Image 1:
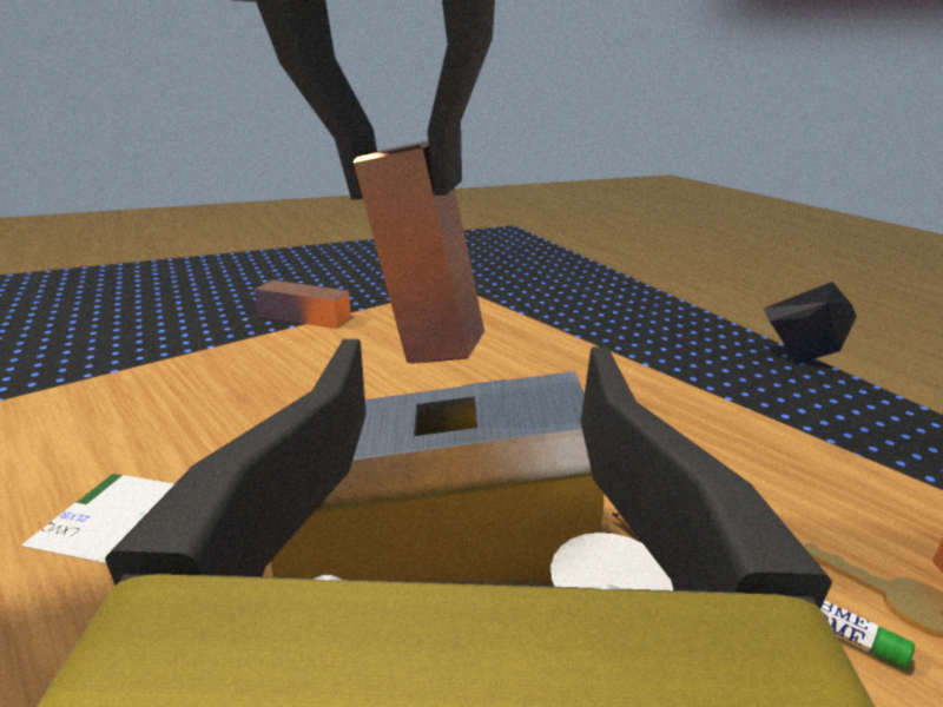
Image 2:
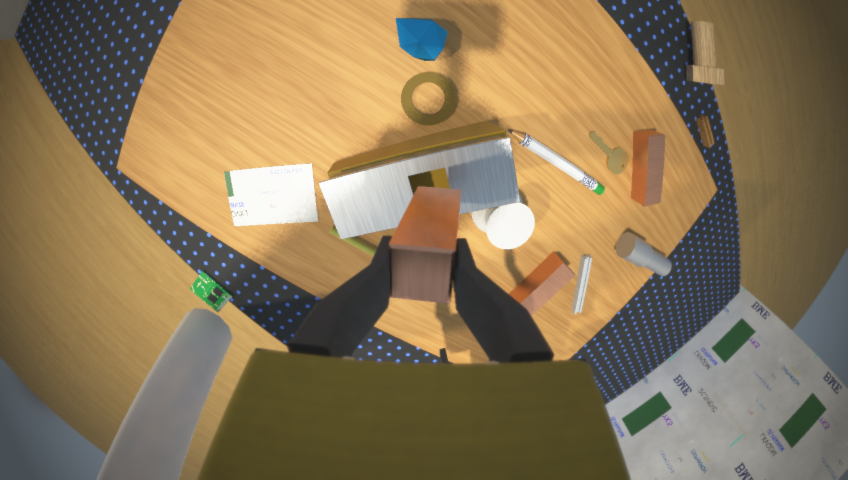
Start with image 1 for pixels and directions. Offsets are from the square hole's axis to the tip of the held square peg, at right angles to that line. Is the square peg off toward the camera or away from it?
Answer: toward
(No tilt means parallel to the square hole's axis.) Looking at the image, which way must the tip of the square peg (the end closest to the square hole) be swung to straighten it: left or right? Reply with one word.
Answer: left
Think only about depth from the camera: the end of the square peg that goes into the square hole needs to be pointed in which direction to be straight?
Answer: Away from the camera
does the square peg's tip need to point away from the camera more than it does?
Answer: yes
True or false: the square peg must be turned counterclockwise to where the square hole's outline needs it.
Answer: True
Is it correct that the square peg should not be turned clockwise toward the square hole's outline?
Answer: Yes
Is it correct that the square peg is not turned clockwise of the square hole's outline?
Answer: No
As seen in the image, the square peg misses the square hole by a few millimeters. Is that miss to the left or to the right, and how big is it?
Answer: To the right, 5.3 mm
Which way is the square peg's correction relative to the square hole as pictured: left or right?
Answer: Left
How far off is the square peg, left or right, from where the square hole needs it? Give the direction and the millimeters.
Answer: 5.3 mm right
